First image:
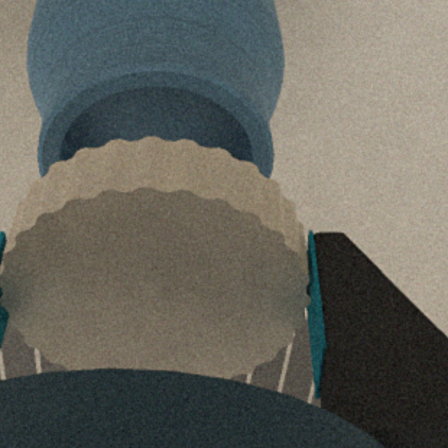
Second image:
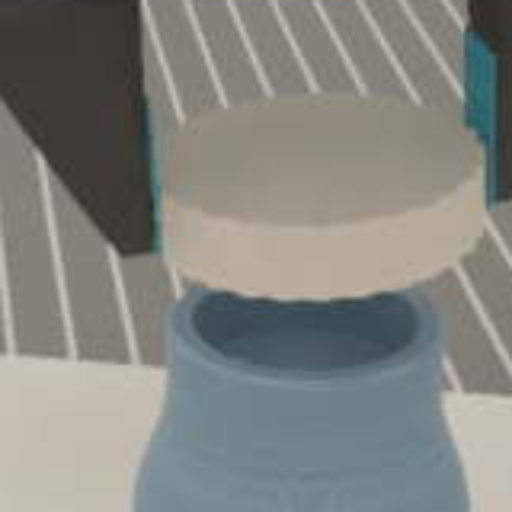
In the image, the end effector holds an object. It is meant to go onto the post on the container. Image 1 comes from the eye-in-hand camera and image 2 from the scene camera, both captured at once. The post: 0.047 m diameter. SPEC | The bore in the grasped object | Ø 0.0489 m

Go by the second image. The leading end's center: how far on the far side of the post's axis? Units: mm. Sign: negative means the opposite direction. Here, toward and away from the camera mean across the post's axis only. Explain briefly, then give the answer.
The second image: leading end at (317, 225), post at (305, 318)
The first image: leading end at (160, 250), post at (157, 166)
Let g be the gap along the axis, d the offset away from the second image's camera, and s the offset to the right in the second image
s ≈ 1.4 mm
In the second image it looks 15.0 mm out along the axis: 0.9 g + 0.44 d = 15.0
In the first image it looks 15.5 mm out along the axis: 0.64 g - 0.75 d + 0.16 s = 15.5
Solving: g = 18.8 mm, d = -4.3 mm
Answer: -4.3
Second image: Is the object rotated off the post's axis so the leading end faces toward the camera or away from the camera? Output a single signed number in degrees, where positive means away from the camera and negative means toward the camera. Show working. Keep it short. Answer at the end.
If it were straight, the object would be seen about 67° from end-on
It's seen about 65° from end-on
Its tail end leans 67 - 65 = 2° toward the camera, so its leading end points away from the camera
Answer: 2
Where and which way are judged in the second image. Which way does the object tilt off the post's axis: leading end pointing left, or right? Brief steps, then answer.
Leading end at (317, 225)
10 mm back along its center line: (315, 168)
If it were straight, that would be at (318, 167)
The difference has a component of 3.6 px left
At about 6.27 px/mm, that's 3.6 / 6.27 = 0.6 mm
Its tail end leans asin(0.6 / 10) = 3° that way, so its leading end points right
Answer: Right
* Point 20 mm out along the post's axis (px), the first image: (157, 237)
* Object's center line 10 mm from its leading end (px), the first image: (156, 291)
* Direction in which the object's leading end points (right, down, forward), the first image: [-0.02, -0.66, 0.75]
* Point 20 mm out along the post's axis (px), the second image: (308, 208)
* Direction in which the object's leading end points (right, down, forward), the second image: [0.06, 0.84, 0.53]
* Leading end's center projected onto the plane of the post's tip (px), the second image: (314, 330)
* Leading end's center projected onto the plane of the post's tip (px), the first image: (160, 183)
